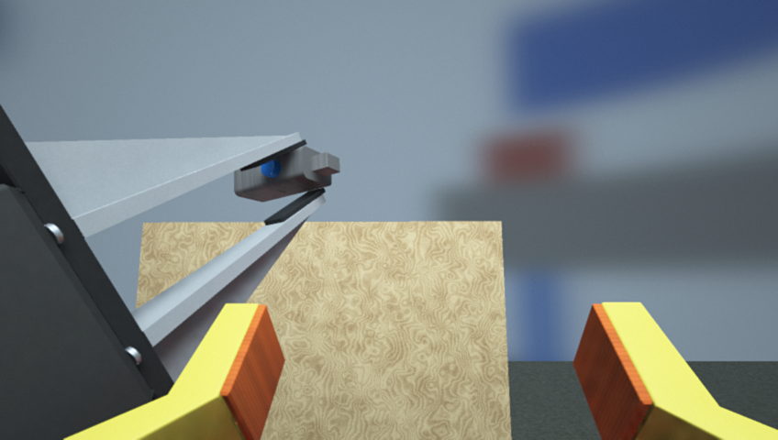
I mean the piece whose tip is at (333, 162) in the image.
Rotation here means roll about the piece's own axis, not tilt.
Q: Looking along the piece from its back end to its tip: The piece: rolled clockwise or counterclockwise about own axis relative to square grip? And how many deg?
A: 32 degrees counterclockwise
